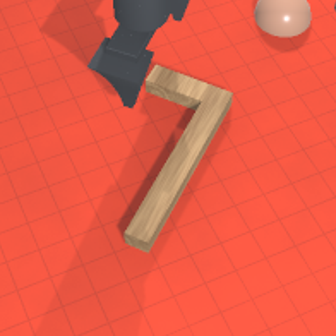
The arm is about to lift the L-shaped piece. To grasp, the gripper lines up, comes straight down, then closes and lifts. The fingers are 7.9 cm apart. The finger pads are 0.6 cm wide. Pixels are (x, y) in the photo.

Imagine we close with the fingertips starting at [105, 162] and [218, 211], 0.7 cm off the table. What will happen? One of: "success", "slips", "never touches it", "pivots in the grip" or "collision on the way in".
success
